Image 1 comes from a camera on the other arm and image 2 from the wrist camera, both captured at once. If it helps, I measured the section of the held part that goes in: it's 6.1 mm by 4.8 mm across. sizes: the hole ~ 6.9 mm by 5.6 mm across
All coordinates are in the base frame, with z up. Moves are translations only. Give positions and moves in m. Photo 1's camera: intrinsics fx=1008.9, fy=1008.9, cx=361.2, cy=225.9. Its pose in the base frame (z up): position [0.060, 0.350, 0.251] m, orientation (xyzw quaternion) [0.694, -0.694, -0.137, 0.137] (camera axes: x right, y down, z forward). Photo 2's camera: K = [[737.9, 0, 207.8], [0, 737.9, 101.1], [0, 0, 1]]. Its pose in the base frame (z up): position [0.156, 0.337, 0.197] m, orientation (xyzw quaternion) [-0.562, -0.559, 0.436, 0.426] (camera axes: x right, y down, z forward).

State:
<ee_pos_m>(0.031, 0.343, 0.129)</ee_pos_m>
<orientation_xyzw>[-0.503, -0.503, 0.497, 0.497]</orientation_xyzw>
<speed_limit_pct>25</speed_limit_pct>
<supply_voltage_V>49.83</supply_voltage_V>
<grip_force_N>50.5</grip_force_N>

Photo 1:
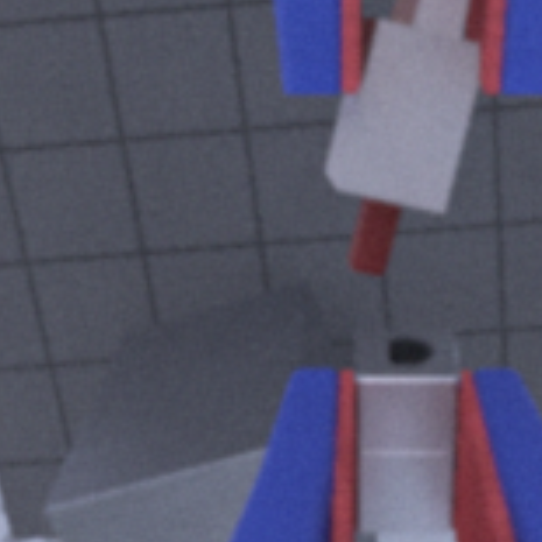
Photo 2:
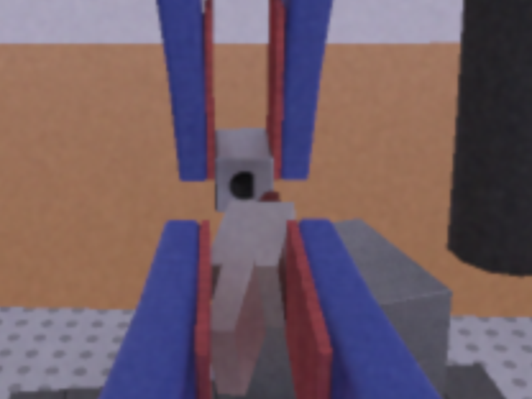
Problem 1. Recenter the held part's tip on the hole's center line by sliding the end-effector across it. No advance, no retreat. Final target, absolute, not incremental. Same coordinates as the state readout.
(0.031, 0.337, 0.128)
